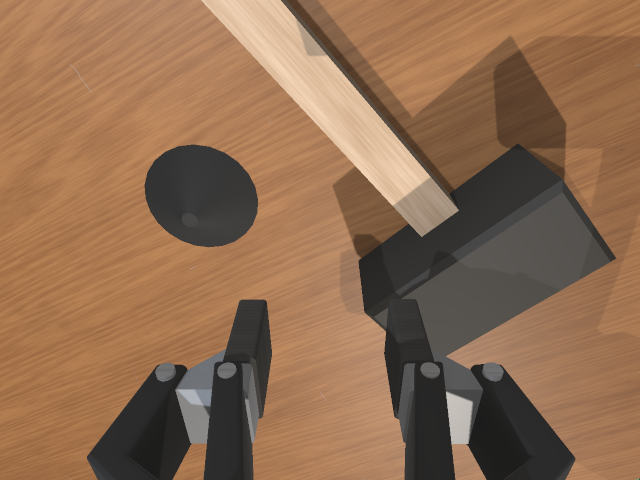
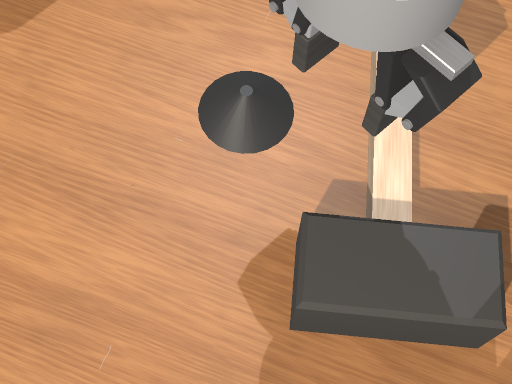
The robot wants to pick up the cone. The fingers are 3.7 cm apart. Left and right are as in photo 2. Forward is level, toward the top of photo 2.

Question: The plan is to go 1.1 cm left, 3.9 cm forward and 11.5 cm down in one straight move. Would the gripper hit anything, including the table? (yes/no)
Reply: yes
